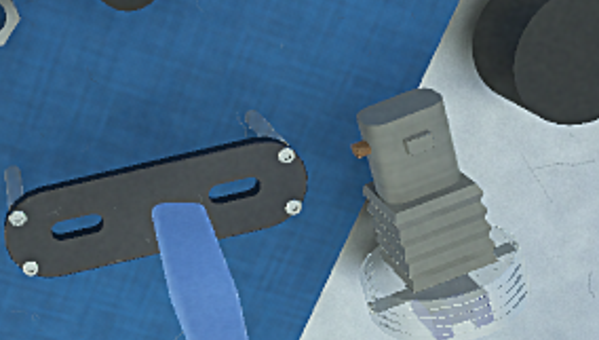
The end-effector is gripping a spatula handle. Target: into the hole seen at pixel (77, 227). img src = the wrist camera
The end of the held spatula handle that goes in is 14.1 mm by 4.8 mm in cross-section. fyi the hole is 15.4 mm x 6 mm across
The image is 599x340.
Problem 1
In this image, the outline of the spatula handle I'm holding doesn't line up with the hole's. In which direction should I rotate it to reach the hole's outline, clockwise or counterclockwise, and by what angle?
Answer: Counterclockwise, 11°.
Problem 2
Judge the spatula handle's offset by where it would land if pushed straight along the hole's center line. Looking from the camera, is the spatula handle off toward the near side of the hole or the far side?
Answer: Near side
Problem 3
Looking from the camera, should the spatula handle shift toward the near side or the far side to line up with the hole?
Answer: Far side
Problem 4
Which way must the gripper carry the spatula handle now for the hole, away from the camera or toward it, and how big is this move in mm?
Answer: Away from the camera, 4 mm.
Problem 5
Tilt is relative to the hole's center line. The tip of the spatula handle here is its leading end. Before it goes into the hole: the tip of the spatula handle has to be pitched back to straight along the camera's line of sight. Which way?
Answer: Toward the lens
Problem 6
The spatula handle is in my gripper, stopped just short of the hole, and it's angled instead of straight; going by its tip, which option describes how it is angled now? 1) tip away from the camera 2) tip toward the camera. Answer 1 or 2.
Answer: 1
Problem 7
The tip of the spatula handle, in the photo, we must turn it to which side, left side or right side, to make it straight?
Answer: left
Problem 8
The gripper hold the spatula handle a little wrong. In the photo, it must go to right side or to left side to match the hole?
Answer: Left side
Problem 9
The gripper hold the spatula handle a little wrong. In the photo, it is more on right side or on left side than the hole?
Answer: Right side
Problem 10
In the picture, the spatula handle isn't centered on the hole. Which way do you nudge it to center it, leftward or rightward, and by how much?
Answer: Leftward, 28 mm
